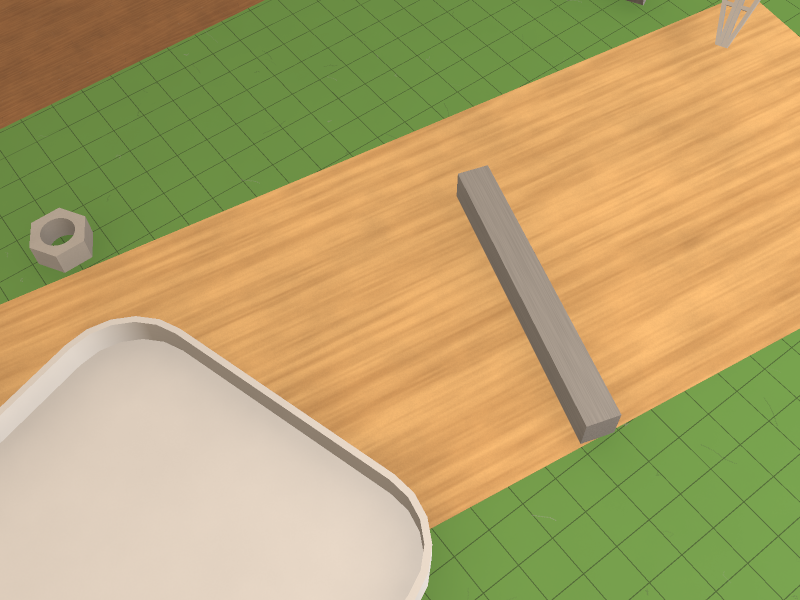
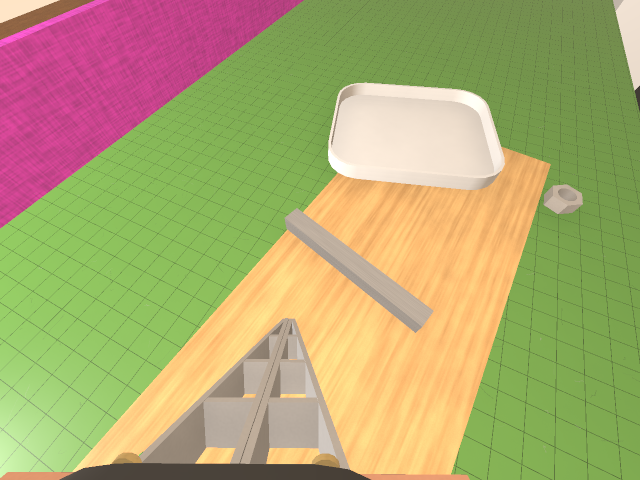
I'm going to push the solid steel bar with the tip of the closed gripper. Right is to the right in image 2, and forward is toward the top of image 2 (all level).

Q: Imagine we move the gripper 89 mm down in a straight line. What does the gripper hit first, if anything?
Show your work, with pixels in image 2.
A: Path of the gripper's tip: (289, 326) to (301, 358)
Height above the table: 135 mm to 45 mm
Nothing is in the way.
Answer: Nothing
